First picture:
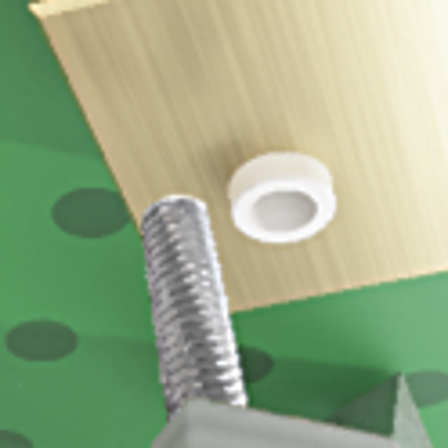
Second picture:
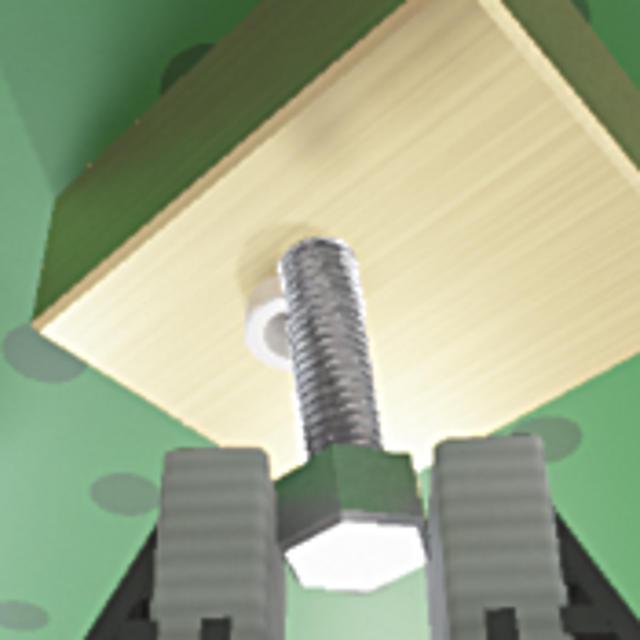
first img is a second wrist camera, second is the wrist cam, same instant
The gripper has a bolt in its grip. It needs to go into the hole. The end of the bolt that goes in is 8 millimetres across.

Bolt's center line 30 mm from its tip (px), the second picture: [351, 514]

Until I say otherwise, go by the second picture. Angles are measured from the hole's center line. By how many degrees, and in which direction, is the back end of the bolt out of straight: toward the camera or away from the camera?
5°, away from the camera

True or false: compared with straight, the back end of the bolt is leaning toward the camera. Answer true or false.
false

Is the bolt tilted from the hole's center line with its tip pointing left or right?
Left

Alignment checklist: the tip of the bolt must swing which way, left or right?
right
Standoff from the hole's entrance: 6.7 mm
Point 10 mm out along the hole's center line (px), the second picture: [300, 398]
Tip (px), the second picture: [318, 262]
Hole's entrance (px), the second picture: [299, 335]
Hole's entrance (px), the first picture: [283, 211]
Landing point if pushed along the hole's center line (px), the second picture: [317, 218]
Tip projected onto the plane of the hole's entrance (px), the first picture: [171, 165]
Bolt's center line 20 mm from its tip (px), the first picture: [203, 391]

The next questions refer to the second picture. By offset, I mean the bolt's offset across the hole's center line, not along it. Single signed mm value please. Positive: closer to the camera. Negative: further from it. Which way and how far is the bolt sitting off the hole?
16.9
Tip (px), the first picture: [173, 215]
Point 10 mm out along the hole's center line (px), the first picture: [293, 288]
